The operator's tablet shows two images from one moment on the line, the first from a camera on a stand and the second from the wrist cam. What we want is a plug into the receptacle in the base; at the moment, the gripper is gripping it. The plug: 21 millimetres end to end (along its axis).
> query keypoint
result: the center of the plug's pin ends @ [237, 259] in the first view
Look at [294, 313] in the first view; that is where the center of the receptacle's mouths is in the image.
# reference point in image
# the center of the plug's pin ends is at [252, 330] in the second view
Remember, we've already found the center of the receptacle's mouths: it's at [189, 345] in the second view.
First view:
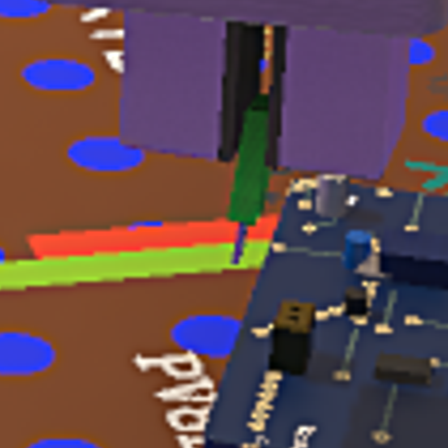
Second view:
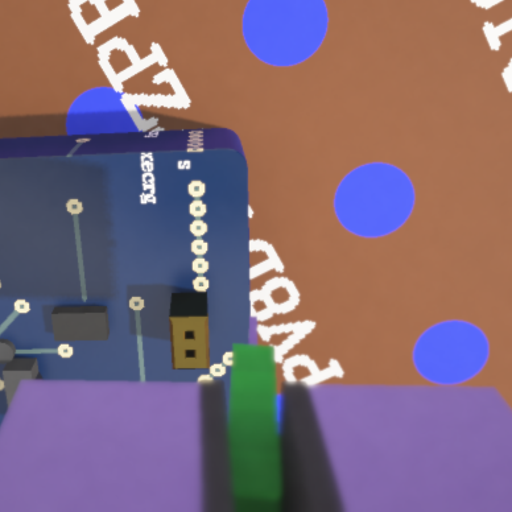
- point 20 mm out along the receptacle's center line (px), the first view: [306, 172]
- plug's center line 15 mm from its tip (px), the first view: [257, 148]
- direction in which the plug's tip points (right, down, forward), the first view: [-0.15, 0.91, 0.38]
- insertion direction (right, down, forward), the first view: [-0.04, 0.88, 0.47]
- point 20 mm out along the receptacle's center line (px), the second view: [185, 468]
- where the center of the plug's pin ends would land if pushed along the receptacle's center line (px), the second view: [244, 281]
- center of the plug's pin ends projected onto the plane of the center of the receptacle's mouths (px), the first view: [231, 336]
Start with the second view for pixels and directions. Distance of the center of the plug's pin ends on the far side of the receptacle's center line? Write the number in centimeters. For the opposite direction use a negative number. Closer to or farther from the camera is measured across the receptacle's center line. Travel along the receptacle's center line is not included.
-0.8
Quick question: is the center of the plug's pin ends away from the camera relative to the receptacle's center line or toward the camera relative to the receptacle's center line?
toward
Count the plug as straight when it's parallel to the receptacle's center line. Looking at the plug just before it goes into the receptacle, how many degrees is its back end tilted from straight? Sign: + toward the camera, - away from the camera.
-6°
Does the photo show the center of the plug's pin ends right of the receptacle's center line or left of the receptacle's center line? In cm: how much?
0.7 cm right
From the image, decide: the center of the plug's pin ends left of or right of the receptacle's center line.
right
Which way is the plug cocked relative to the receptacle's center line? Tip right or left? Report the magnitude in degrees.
5 degrees right
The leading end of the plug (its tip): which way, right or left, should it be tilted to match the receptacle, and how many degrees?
Left, 5°
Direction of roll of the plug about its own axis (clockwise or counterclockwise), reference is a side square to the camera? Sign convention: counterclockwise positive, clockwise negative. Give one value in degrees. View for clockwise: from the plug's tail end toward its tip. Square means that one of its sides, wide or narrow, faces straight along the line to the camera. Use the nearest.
-2
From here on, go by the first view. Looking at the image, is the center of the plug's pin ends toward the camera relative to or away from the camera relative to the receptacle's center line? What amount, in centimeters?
0.7 cm toward
